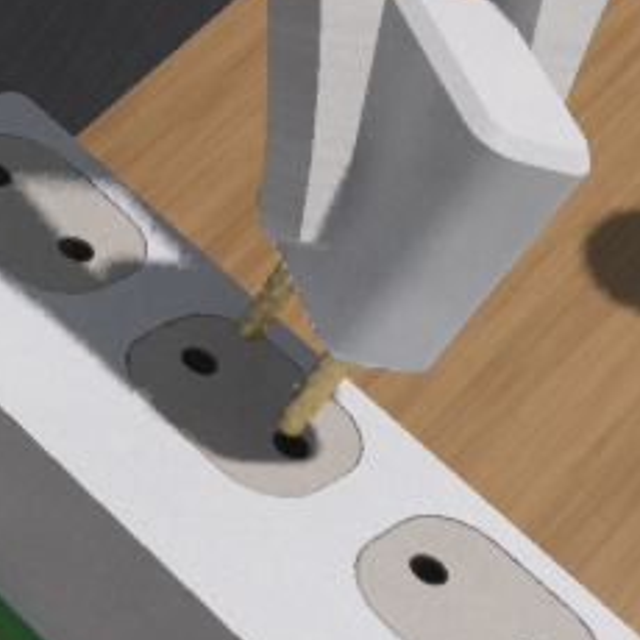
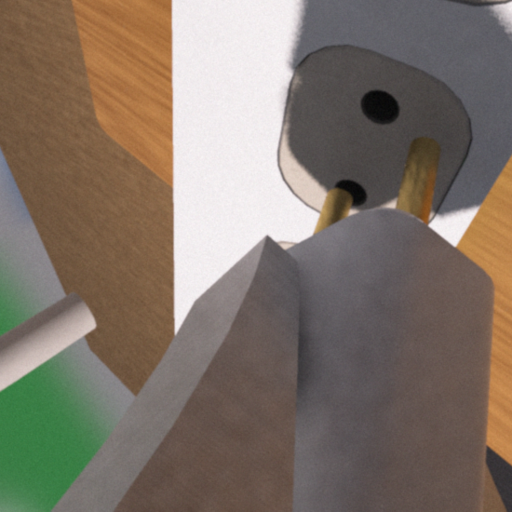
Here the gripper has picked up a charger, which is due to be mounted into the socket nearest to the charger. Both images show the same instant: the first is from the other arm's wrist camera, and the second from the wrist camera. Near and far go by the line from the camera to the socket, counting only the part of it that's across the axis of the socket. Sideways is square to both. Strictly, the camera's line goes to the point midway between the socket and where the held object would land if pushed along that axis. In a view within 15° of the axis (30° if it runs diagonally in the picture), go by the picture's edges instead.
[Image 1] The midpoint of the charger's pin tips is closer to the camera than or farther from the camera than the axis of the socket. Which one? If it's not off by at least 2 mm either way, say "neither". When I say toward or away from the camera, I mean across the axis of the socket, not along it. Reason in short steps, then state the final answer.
Image 1: tip at [266, 379], socket at [245, 402]
Image 2: tip at [379, 172], socket at [364, 153]
Let g be the gap along the axis, d the offset away from image 1's camera, and s the offset to the right in image 1
s ≈ 1.2 mm
In image 1 it looks 4.3 mm out along the axis: 0.78 g + 0.62 d = 4.3
In image 2 it looks 1.4 mm out along the axis: 0.67 g - 0.37 d + 0.64 s = 1.4
Solving: g = 2.8 mm, d = 3.4 mm
Answer: Farther
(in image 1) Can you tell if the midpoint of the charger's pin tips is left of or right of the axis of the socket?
Right
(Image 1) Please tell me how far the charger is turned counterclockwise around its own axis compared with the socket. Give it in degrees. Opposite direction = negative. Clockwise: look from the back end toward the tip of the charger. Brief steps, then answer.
Across its tip, its midline runs from [254, 377] to [277, 381]
Matched to the socket, that would run from [258, 382] to [274, 376]
So it's rolled about 29° clockwise
Answer: -29
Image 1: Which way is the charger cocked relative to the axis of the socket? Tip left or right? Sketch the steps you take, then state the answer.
Tip at [266, 379]
50 mm back along its center line: [464, 111]
If it were straight, that would be at [414, 101]
The difference has a component of 49.4 px right
At about 7.84 px/mm, that's 49.4 / 7.84 = 6.3 mm
Its back end leans asin(6.3 / 50) = 7° that way, so its tip points left
Answer: Left
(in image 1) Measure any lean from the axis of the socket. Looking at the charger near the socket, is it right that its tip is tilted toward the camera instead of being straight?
Yes
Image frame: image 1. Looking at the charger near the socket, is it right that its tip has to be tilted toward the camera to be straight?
No
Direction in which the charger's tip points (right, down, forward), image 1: [-0.41, 0.62, 0.67]
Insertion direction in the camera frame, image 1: [-0.27, 0.64, 0.72]
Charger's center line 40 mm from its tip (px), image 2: [302, 454]
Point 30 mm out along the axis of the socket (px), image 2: [282, 304]
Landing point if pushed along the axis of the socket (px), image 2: [385, 161]
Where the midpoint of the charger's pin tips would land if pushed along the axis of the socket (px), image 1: [258, 393]
